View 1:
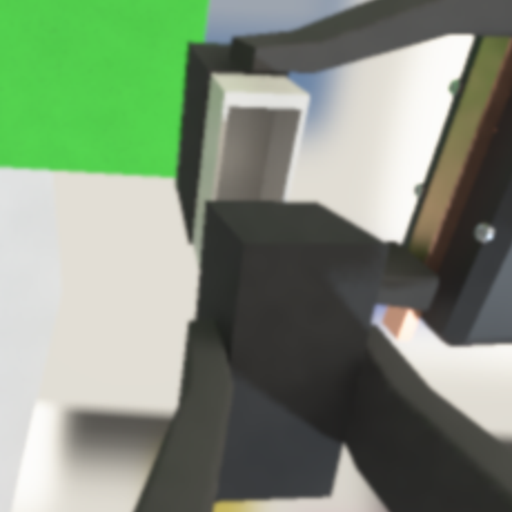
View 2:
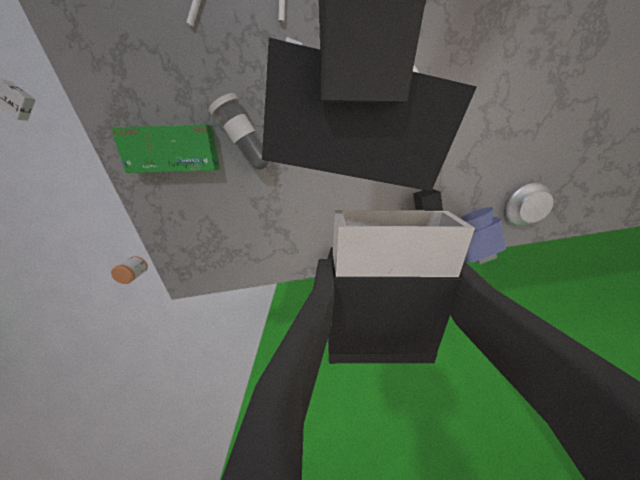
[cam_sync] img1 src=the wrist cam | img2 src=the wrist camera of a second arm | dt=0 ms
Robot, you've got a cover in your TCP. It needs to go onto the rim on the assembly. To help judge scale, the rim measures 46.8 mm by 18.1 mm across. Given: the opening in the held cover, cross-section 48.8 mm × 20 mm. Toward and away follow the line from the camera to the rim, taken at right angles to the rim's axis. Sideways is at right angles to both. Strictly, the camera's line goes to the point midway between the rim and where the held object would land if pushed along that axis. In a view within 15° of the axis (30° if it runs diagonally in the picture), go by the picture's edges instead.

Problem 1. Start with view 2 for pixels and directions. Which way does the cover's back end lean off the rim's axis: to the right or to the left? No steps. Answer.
Right
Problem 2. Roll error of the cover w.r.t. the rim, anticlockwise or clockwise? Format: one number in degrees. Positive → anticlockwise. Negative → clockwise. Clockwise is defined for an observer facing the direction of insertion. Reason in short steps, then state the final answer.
Across its leading end, its midline runs from (269, 153) to (417, 181)
Matched to the rim, that would run from (269, 153) to (417, 181)
So it's rolled about 0°
So: 0
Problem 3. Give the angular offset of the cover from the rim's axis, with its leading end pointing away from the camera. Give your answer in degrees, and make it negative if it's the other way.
2
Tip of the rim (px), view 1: (250, 196)
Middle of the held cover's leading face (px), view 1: (246, 314)
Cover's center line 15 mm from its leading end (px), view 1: (268, 348)
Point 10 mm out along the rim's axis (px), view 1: (259, 214)
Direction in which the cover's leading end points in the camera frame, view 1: [-0.09, -0.37, 0.93]
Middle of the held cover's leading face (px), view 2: (345, 167)
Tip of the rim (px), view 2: (398, 218)
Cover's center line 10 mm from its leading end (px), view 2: (352, 136)
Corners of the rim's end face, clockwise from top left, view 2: (334, 209), (447, 210), (474, 227), (338, 226)
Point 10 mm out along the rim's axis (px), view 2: (403, 191)
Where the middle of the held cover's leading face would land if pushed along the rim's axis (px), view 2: (342, 216)
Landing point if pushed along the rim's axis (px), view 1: (232, 272)
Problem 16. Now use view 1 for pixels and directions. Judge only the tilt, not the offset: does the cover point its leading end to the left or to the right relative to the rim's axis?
Left
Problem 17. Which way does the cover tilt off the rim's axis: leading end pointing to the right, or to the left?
Left
